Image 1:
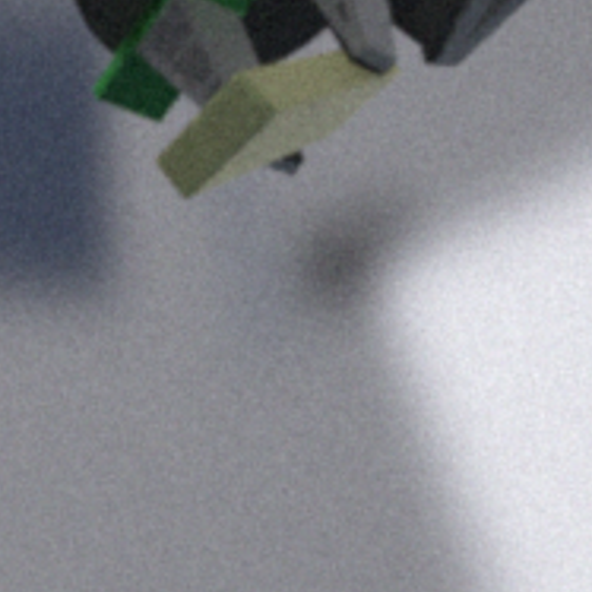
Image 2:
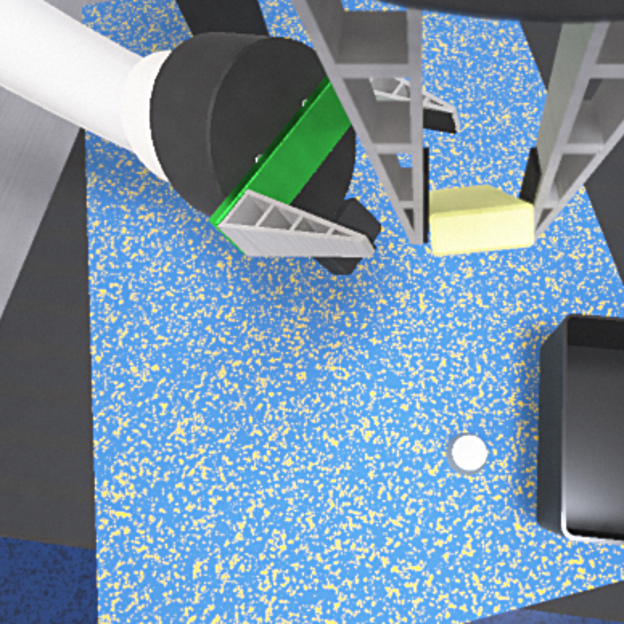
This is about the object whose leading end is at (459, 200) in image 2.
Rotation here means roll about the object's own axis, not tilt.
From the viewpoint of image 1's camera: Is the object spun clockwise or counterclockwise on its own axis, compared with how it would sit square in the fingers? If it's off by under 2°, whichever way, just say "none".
Clockwise

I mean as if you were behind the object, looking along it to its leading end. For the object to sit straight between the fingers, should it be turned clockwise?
Yes

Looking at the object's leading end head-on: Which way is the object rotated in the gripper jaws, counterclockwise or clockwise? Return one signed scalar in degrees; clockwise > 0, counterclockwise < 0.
6
